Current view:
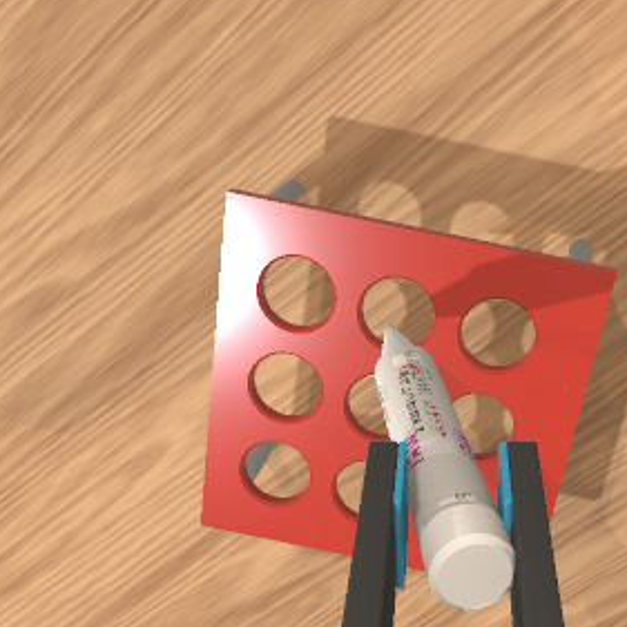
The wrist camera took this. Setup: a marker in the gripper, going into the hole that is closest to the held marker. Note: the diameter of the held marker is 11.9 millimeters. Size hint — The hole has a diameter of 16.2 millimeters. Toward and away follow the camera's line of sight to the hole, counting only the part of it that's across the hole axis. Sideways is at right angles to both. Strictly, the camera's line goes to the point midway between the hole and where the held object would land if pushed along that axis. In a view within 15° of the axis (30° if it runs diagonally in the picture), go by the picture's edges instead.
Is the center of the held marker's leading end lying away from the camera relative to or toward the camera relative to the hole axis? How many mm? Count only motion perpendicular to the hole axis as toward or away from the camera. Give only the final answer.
1.4 mm away

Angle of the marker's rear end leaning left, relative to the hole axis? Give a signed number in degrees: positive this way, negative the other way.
-14.6

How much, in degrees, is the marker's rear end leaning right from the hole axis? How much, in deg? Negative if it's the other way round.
14.6

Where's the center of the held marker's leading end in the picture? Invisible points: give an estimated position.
(389, 325)

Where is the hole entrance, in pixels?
(397, 315)

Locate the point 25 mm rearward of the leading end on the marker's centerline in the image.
(404, 370)

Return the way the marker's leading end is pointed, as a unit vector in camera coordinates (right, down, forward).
[-0.17, -0.47, 0.87]

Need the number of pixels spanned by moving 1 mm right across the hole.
4.7

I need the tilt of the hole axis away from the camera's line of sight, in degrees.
18.9

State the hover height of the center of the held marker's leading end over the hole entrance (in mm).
4.4

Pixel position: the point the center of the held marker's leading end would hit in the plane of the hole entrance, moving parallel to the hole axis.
(392, 319)

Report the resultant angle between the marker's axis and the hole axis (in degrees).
15.3
